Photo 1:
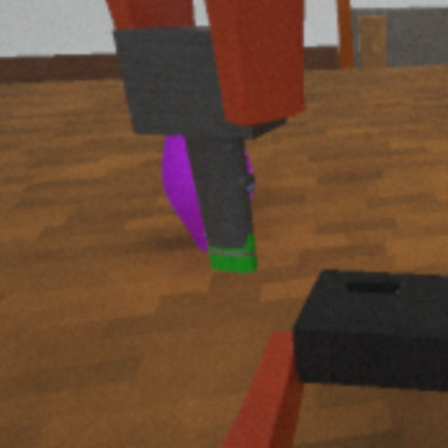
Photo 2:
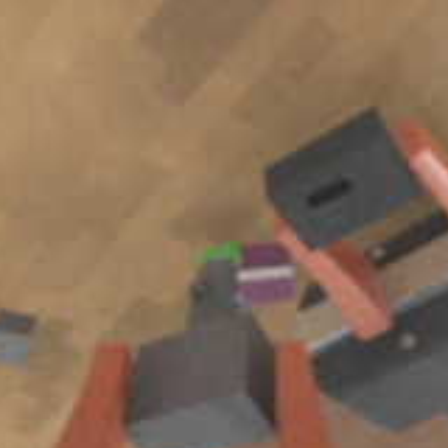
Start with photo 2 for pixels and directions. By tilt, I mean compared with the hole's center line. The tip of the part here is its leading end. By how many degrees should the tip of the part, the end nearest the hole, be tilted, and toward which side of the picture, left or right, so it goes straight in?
2° to the left
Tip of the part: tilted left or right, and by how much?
Right by 2°
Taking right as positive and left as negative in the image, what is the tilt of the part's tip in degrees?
2°
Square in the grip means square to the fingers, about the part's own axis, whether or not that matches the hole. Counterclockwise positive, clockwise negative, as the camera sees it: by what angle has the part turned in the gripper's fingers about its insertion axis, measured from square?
25°
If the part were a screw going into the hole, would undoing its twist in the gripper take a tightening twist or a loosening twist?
It would take a tightening twist of 25 degrees.
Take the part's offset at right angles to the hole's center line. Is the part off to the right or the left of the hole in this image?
The left
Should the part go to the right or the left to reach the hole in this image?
The right
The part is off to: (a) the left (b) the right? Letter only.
a
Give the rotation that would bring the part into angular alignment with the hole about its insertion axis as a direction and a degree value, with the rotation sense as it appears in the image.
anticlockwise 8 deg
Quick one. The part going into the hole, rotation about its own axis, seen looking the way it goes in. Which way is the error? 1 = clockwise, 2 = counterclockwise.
1
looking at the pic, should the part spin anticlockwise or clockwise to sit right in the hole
anticlockwise
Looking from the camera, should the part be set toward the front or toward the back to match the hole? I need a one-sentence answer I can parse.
It should be set toward the front.
